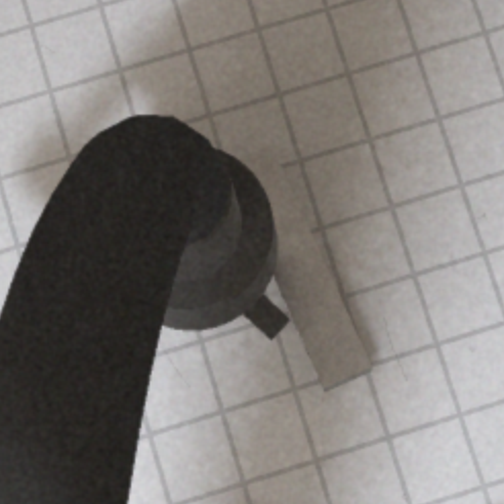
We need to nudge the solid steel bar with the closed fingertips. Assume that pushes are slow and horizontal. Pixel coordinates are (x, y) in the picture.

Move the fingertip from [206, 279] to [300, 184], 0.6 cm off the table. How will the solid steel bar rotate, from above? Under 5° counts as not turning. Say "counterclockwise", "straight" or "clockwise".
clockwise
